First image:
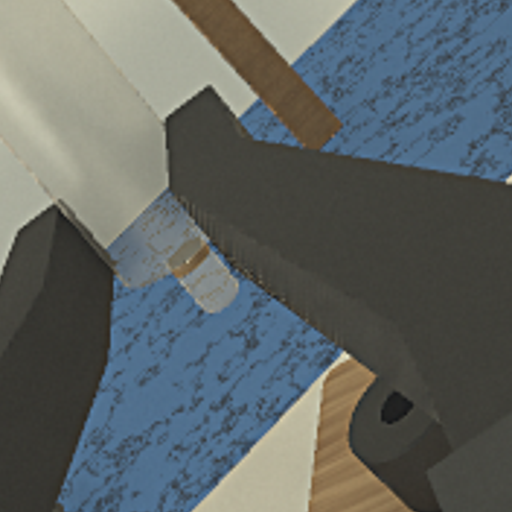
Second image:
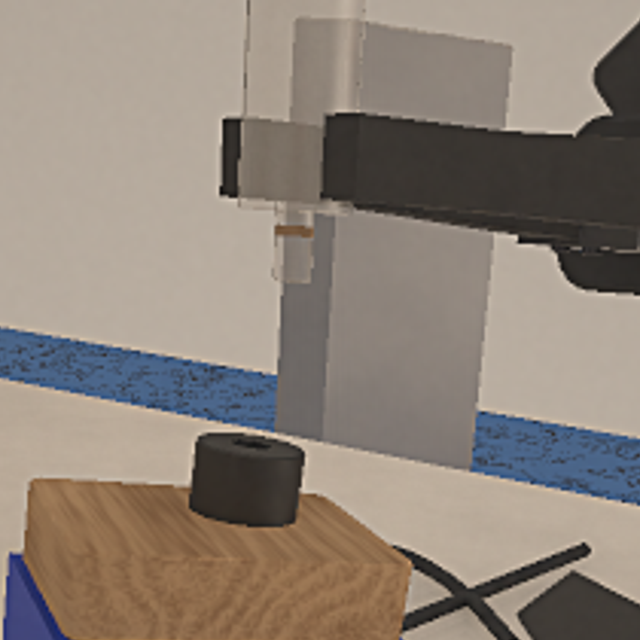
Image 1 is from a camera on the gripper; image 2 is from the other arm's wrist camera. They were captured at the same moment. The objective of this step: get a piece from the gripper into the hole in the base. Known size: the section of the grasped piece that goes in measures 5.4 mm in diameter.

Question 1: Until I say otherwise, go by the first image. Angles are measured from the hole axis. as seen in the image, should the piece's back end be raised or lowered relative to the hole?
it should be lowered.
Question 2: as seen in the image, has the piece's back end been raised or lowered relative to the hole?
it's been raised.
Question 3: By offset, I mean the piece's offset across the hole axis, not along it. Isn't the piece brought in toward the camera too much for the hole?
No
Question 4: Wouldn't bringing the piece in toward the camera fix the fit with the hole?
Yes
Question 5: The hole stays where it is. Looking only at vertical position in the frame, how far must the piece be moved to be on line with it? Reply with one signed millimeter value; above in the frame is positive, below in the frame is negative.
+6 mm
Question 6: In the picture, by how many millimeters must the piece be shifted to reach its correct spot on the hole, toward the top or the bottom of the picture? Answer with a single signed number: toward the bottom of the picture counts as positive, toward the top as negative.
-6 mm
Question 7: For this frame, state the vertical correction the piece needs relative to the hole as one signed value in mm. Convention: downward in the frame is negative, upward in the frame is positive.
+6 mm
